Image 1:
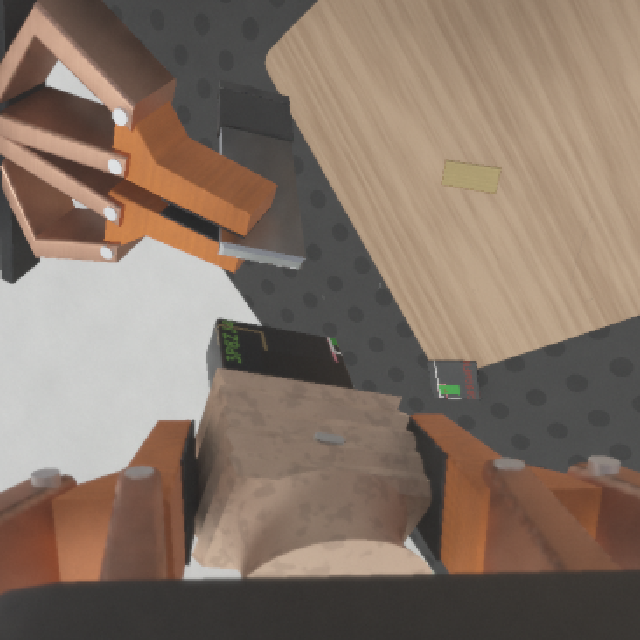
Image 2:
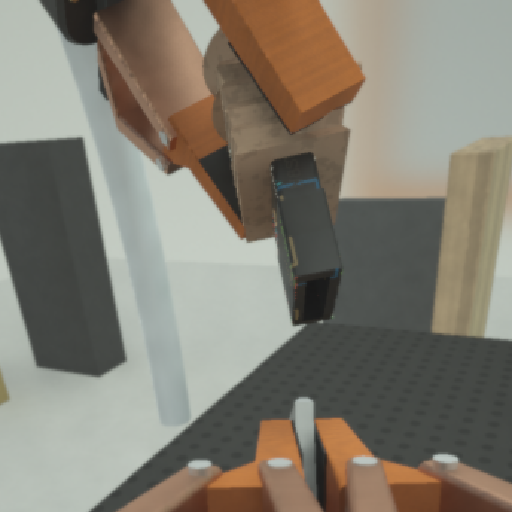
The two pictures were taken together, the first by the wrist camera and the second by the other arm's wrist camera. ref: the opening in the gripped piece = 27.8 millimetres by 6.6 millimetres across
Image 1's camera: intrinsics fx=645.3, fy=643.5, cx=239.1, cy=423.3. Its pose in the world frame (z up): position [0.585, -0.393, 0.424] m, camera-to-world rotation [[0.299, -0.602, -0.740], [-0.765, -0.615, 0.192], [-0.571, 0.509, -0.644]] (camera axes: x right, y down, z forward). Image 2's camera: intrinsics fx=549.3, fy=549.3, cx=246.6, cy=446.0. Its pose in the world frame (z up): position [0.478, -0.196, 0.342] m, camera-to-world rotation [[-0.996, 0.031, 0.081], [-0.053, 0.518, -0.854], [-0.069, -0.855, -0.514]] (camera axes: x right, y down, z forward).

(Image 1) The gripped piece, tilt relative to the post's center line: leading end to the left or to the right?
left

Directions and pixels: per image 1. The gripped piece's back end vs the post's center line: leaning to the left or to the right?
right

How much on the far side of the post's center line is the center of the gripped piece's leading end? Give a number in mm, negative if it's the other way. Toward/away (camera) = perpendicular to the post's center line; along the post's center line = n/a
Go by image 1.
6.3

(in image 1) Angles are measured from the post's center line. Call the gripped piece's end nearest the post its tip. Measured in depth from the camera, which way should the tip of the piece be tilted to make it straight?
Toward the camera

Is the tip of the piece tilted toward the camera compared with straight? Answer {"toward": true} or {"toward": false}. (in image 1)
{"toward": false}

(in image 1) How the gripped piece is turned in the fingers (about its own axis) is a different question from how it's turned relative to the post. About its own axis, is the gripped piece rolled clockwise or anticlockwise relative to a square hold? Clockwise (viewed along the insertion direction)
clockwise

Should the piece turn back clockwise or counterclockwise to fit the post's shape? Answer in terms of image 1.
counterclockwise

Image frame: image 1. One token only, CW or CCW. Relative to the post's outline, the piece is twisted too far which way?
CW
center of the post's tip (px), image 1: x=262, y=258
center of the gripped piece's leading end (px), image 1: x=271, y=347
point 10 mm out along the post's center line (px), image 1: x=263, y=280
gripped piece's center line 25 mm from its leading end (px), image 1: x=285, y=407
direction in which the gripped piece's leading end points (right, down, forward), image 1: [-0.10, -0.67, 0.73]
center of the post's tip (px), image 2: x=299, y=406
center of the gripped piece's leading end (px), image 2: x=315, y=300
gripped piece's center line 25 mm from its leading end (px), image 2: x=297, y=222
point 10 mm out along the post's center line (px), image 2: x=298, y=371
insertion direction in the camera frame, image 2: [0.02, 0.99, -0.11]
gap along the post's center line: 31.2 mm
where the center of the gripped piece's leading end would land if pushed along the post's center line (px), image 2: x=319, y=408
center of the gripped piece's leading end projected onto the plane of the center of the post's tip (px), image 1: x=266, y=275
